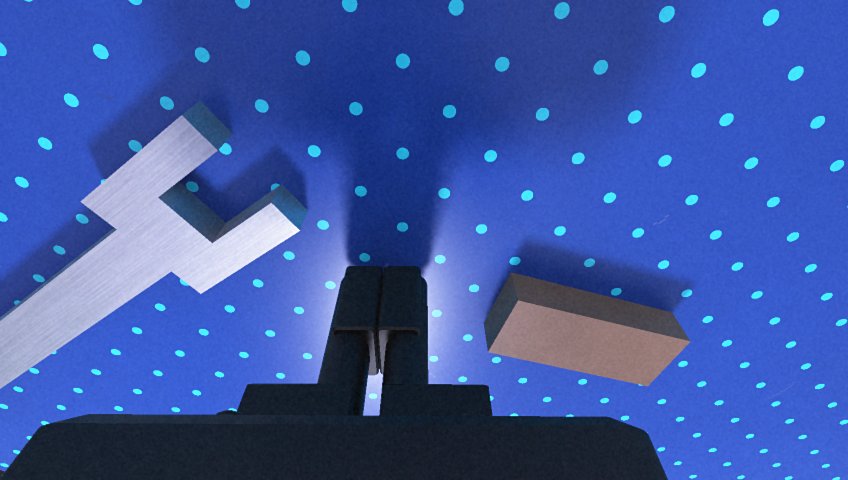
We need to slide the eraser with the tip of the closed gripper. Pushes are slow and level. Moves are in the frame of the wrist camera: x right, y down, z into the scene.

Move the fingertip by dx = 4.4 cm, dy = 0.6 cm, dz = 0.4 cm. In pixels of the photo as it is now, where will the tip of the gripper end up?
(547, 310)

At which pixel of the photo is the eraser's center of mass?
(582, 331)

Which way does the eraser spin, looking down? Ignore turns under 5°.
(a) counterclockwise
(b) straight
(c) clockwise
c
